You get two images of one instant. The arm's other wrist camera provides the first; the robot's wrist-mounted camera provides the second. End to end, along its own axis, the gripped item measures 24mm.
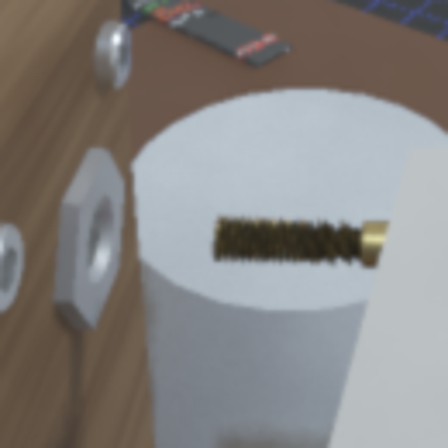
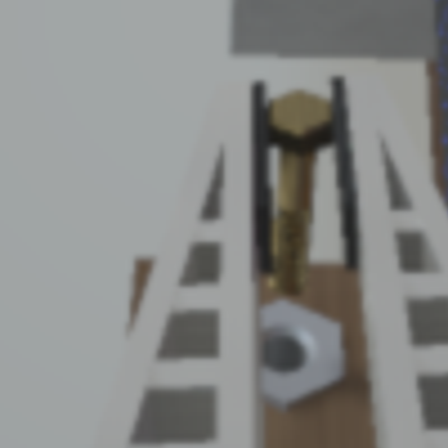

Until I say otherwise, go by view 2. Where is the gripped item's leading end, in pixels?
(288,284)

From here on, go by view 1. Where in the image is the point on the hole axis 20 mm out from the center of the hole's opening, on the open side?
(342,248)

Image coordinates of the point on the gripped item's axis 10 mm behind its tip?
(336,243)

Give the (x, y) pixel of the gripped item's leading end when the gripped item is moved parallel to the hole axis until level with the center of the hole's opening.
(103,233)

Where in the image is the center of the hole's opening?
(100,238)

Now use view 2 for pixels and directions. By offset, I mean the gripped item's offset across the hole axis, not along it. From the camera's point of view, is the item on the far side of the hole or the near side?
The far side

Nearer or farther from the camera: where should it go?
nearer

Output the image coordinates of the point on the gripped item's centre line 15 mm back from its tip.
(296,178)

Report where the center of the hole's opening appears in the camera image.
(284,348)

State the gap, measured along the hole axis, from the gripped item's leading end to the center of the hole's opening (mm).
9 mm

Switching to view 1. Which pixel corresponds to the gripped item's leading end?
(216,238)

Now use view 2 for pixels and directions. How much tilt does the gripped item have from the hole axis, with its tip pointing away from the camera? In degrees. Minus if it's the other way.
0

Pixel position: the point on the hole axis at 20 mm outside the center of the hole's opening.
(294,215)

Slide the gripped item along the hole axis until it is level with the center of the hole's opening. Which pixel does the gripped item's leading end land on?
(284,344)
